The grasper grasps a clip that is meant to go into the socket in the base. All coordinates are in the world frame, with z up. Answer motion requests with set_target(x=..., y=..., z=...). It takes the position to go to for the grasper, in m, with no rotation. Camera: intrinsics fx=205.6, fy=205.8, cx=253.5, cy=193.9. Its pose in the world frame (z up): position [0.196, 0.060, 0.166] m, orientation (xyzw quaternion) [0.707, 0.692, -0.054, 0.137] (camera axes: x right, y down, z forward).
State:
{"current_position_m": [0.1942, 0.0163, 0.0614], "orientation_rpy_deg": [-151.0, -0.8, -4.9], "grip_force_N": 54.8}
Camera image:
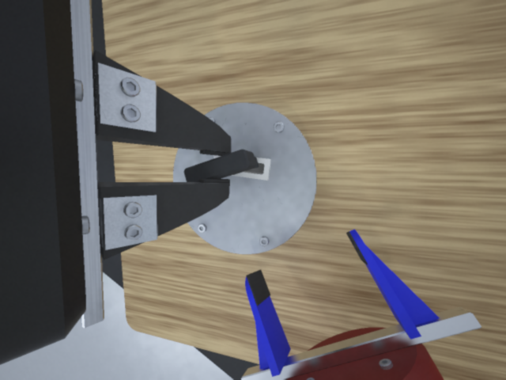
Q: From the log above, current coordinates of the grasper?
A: [0.1942, 0.0163, 0.0614]
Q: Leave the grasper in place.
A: set_target(x=0.1942, y=0.0163, z=0.0614)
